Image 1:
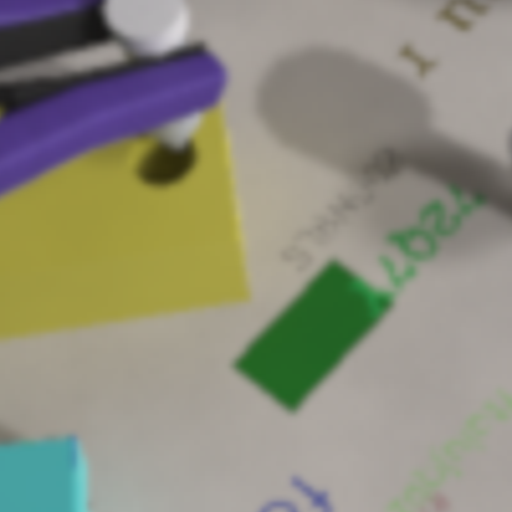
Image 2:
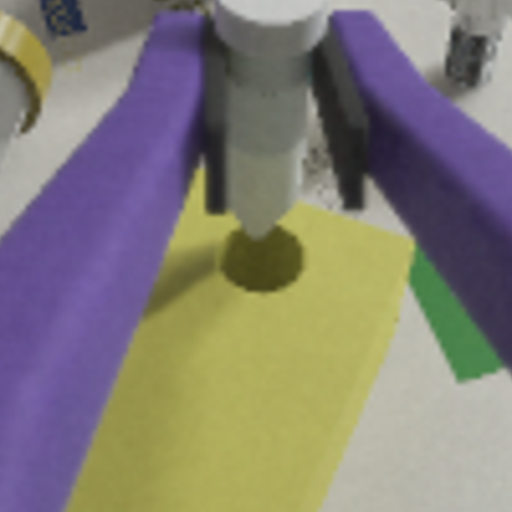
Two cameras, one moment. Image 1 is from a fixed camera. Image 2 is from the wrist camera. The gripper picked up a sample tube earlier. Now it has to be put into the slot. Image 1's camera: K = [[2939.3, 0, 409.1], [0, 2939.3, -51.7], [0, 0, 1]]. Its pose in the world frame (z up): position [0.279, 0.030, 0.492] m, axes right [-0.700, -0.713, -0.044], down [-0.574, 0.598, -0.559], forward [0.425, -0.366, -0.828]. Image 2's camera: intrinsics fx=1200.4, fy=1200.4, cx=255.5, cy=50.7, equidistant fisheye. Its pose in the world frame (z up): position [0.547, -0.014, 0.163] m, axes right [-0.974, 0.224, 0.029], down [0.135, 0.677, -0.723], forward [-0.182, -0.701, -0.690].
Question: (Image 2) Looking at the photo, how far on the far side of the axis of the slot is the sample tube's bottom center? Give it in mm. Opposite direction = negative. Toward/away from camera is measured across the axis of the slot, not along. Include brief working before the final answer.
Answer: Image 2: bottom at (257, 231), slot at (261, 257)
Image 1: bottom at (177, 140), slot at (162, 156)
Let g be the gap along the axis, d the offset away from image 2's camera, and s the offset to the right in image 2
s ≈ -0.9 mm
In image 2 it looks 3.7 mm out along the axis: 0.6 g + 0.8 d = 3.7
In image 1 it looks 3.2 mm across the axis (right is positive): 0.96 d + 0.26 s = 3.2
Solving: g = 1.4 mm, d = 3.6 mm
=> 3.6
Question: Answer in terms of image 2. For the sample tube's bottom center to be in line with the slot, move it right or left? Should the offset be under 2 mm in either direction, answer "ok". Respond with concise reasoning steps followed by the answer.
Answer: Bottom at (257, 231), slot at (261, 257)
Gap along the axis ≈ 1.4 mm
Pushed straight in, it lands at (256, 237)
Its miss has a component of 6.0 px left
Scale that way ≈ 6.98 px/mm
Offset = 6.0 / 6.98 = 0.9 mm
=> ok
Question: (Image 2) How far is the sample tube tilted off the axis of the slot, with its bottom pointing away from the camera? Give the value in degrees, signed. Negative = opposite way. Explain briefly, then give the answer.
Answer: If it were straight, the sample tube would be seen about 38° from end-on
It's seen about 37° from end-on
Its upper end leans 38 - 37 = 1° toward the camera, so its bottom points away from the camera
=> 1
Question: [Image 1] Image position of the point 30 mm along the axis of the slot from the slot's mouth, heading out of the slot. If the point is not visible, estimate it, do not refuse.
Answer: (143, 71)
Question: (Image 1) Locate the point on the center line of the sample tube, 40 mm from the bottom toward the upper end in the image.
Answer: (149, 26)
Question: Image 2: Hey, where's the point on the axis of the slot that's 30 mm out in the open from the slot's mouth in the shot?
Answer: (269, 112)
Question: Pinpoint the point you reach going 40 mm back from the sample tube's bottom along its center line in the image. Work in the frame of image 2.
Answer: (269, 27)
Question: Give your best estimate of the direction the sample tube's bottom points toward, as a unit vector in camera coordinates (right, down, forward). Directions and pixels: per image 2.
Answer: [-0.04, 0.71, 0.70]
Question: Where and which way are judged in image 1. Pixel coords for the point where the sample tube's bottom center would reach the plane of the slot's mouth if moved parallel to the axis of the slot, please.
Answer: (178, 144)
